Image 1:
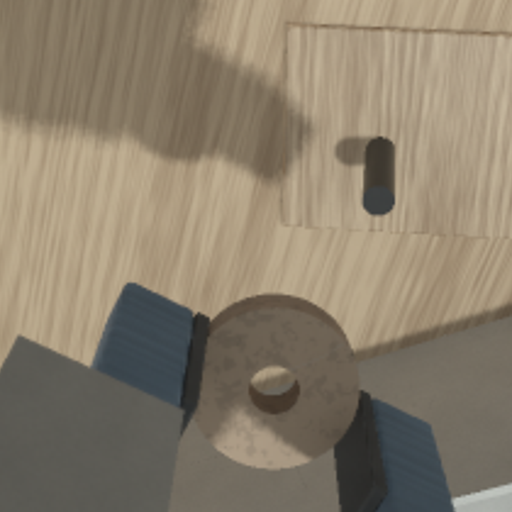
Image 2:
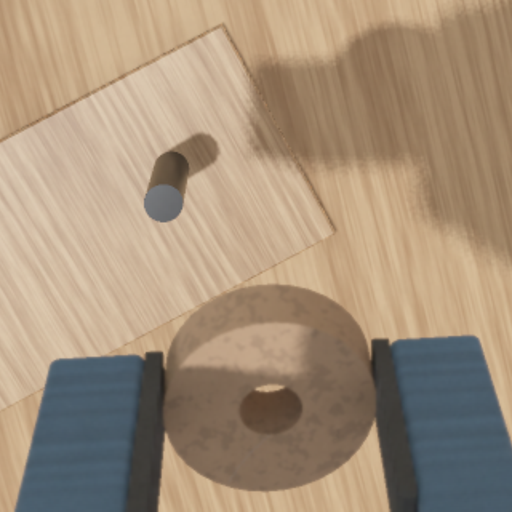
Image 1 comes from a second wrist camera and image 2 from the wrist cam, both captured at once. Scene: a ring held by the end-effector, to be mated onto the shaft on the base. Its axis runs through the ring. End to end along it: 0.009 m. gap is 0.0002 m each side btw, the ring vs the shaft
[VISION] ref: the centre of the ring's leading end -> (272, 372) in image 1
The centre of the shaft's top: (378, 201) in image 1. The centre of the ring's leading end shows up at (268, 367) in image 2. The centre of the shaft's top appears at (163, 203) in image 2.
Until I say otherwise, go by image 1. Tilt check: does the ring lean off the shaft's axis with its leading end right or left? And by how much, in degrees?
Left, 6 degrees
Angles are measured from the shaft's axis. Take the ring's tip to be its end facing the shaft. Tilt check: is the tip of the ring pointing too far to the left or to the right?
left
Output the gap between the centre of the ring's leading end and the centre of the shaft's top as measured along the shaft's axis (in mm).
89.1 mm
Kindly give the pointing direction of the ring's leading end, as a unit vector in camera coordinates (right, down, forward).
[-0.03, -0.35, 0.94]
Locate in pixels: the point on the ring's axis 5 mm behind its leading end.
(273, 382)
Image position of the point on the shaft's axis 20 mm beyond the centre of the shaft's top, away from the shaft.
(377, 239)
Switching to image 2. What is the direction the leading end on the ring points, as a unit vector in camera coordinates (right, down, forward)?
[-0.13, -0.43, 0.90]
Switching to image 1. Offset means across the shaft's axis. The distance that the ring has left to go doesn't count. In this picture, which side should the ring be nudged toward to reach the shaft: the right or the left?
It should be nudged toward the right.
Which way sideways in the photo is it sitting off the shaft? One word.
left
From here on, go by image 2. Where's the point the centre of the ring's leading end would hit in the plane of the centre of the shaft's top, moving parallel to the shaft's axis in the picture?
(260, 201)
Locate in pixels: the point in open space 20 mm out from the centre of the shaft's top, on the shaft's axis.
(157, 231)
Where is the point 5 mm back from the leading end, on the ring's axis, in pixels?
(269, 391)
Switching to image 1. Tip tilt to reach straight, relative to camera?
15° toward the camera.
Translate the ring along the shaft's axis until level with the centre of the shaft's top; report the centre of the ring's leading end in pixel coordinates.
(307, 162)
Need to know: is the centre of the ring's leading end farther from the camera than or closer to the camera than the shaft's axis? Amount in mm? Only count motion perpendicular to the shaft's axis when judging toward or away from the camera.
Closer, 8.4 mm
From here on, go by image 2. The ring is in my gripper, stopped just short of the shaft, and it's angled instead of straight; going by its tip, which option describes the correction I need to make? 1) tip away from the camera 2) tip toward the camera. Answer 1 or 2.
1
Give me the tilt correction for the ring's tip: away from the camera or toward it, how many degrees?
Away from the camera, 16°
